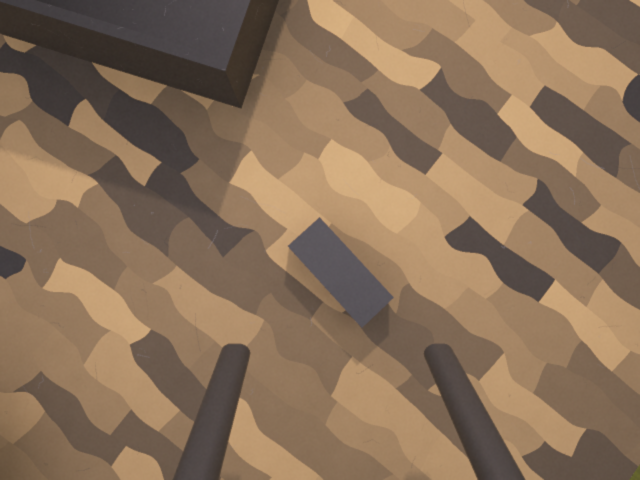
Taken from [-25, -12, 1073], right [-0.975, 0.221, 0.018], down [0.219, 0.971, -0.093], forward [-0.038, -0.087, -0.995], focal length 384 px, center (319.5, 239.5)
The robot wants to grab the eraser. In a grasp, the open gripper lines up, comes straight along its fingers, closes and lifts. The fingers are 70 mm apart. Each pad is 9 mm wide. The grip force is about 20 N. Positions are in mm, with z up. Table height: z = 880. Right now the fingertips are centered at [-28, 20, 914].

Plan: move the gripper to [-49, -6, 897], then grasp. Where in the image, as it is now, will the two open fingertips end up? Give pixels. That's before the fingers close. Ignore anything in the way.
[289, 277] and [442, 278]

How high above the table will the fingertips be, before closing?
17 mm

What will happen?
The fingers miss it, and close on air.

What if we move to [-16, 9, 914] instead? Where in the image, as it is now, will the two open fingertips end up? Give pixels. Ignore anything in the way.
[215, 332] and [387, 332]

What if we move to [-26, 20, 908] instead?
[248, 349] and [414, 349]

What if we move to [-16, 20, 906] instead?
[224, 354] and [389, 354]

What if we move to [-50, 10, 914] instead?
[297, 315] and [467, 316]

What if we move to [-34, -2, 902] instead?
[257, 294] and [415, 295]

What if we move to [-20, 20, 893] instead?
[240, 346] and [392, 347]

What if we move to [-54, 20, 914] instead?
[311, 337] and [482, 337]

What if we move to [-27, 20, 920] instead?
[245, 355] and [424, 355]
